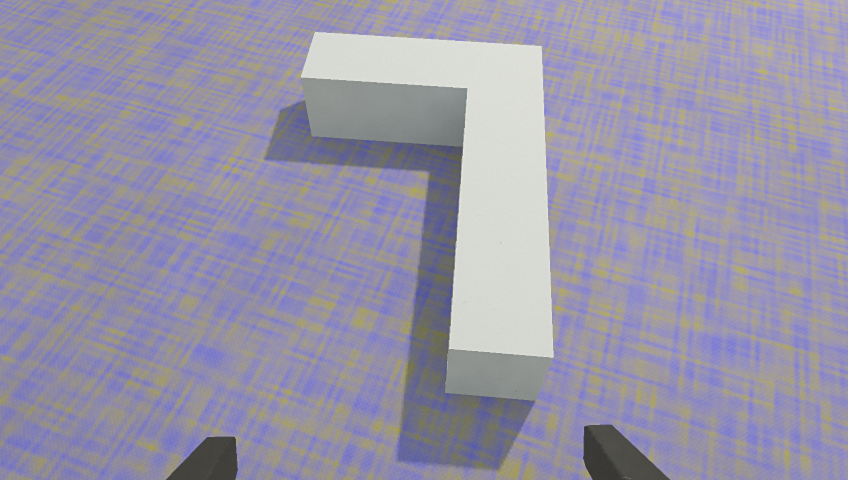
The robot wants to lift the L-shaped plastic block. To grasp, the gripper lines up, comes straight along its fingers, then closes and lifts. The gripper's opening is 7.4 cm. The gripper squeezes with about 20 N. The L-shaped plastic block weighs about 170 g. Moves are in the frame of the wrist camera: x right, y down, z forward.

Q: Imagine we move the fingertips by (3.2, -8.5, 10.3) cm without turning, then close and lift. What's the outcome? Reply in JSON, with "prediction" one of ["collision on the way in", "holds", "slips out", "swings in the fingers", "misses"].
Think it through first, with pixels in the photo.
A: Open fingertips: (403, 134) and (597, 131)
Their height above the table: 2.3 cm
Way in: clear.
The fingers overlap it by 1.7 cm from their tips.
Width at the pads: 3.0 cm
Once gripped, the pads press on it about 5° from head-on.
Weight: about 170 g
Center of mass: (460, 160)
The pads can hold that.
Answer: {"prediction": "holds"}

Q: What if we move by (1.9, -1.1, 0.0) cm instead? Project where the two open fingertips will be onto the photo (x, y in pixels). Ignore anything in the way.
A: (325, 403) and (670, 393)
